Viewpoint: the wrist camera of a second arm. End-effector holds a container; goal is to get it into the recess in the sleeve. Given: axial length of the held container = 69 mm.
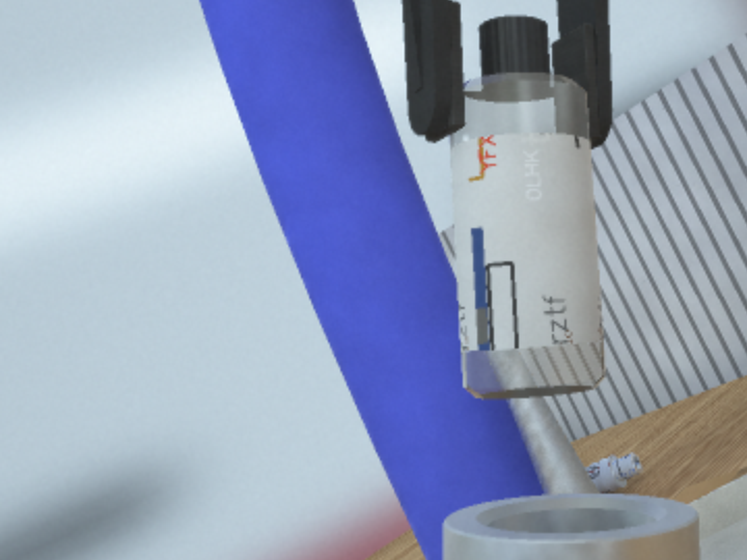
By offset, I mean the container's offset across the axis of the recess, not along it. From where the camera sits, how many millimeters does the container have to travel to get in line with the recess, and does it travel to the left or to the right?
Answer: 5.9 mm, to the right
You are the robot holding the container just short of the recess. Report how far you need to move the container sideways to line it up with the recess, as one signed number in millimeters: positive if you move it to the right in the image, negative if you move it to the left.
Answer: +5.9 mm
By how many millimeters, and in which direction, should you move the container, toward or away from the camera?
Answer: 19.7 mm toward the camera
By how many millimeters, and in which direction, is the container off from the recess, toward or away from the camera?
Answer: 19.7 mm away from the camera
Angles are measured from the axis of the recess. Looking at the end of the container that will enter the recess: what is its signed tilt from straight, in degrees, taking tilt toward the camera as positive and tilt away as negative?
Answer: -1.8°
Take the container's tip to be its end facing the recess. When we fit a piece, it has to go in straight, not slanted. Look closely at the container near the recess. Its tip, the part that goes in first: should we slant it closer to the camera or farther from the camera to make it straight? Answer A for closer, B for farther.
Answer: A
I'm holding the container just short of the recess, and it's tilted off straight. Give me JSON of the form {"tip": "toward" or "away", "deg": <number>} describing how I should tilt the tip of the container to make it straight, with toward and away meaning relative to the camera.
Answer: {"tip": "toward", "deg": 1.8}
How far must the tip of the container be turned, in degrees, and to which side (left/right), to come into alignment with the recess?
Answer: 2.8 degrees, left
